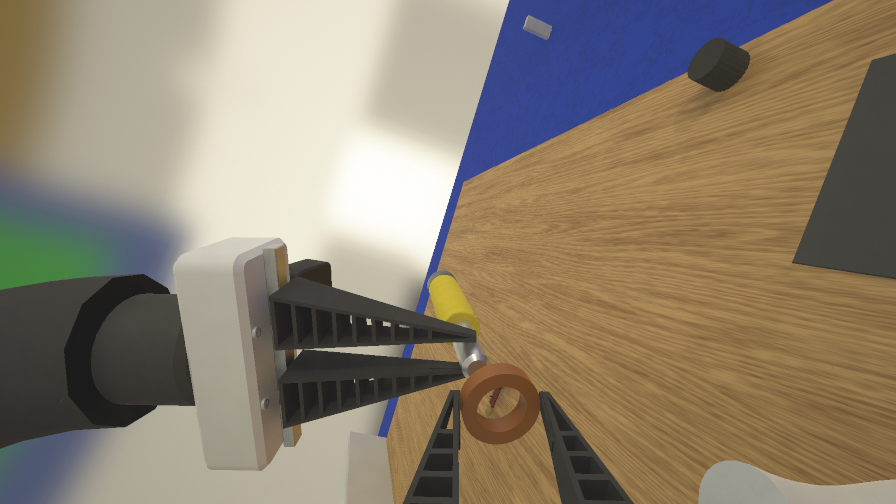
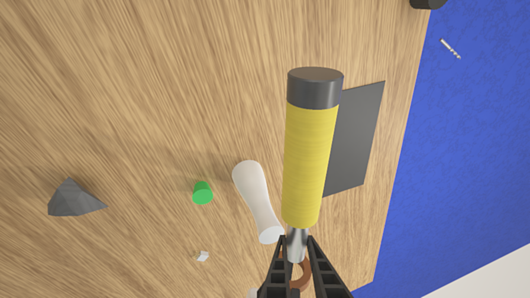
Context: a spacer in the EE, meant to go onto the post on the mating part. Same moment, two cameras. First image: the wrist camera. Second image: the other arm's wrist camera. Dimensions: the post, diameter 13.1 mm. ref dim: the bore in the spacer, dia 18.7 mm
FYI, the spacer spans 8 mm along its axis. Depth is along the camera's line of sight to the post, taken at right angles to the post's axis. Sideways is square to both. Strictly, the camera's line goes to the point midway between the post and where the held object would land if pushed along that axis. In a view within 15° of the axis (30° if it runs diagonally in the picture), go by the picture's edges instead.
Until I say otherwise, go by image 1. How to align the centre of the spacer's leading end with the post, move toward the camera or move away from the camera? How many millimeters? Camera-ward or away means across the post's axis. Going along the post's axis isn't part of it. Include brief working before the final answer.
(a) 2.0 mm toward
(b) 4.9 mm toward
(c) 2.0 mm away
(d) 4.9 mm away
Image 1: leading end at [496, 397], post at [477, 369]
Image 2: leading end at [291, 267], post at [294, 255]
Let g be the gap along the axis, d the offset away from image 1's camera, and s the offset to the right in image 1
s ≈ 2.5 mm
In image 1 it looks 12.0 mm out along the axis: 0.54 g + 0.84 d - 0.01 s = 12.0
In image 2 it looks 8.0 mm out along the axis: 0.54 g - 0.17 d - 0.82 s = 8.0
Solving: g = 19.2 mm, d = 2.0 mm
Answer: a
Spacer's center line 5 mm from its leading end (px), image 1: [499, 405]
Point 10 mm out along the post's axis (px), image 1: [483, 382]
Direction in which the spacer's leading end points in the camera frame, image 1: [-0.15, -0.23, 0.96]
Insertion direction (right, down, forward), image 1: [-0.15, -0.23, 0.96]
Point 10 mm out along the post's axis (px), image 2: [293, 264]
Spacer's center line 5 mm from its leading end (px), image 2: [290, 271]
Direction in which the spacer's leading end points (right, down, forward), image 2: [0.00, -0.84, -0.54]
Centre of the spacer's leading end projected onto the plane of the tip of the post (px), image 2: [292, 251]
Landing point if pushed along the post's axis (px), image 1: [484, 370]
